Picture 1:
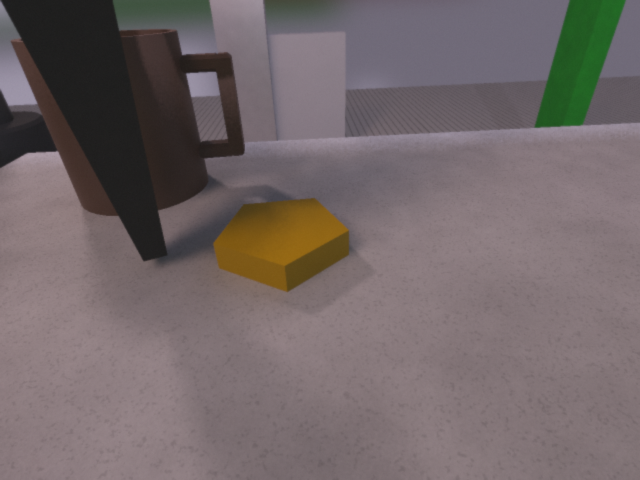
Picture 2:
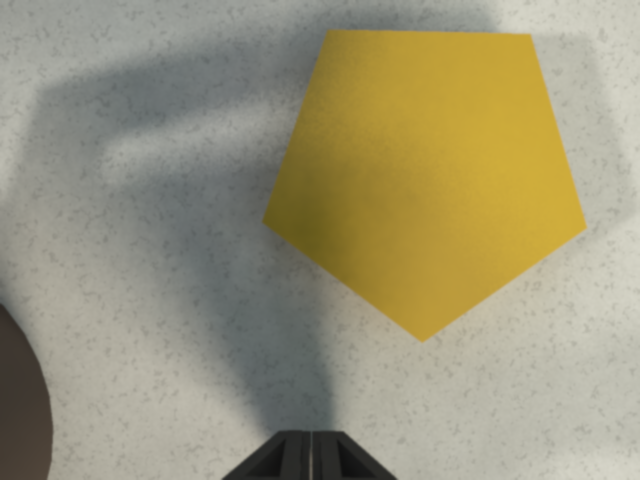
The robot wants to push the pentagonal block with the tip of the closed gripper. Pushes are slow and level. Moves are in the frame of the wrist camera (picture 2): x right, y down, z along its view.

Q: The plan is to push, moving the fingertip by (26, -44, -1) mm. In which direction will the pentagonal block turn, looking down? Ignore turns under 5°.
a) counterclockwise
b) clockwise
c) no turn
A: a

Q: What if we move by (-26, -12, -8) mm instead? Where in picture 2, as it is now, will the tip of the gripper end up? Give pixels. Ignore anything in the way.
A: (173, 409)
